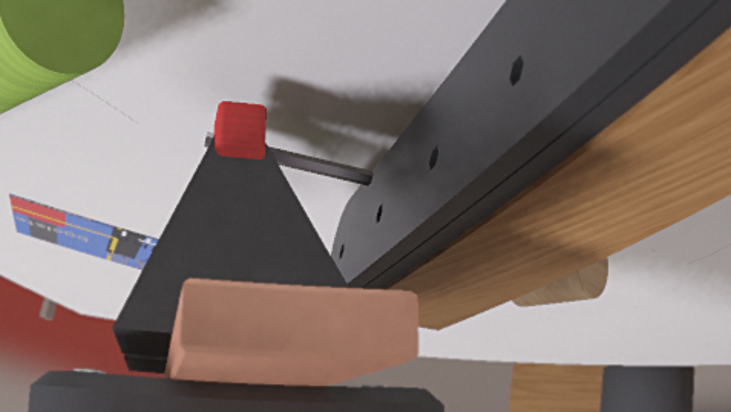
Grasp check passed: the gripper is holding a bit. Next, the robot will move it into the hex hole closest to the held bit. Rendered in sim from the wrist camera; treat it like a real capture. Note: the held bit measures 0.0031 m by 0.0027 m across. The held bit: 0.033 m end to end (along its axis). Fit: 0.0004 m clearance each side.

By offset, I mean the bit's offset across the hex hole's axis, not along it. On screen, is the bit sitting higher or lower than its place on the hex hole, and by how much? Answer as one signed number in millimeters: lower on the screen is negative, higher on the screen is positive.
+6.2 mm
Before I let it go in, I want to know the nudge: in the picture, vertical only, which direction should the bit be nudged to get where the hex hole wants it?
Down
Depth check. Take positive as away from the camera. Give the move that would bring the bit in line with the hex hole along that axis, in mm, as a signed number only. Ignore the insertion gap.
-4.8
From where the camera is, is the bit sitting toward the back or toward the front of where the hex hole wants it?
back
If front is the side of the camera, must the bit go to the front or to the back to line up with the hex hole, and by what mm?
To the front, 4.8 mm.
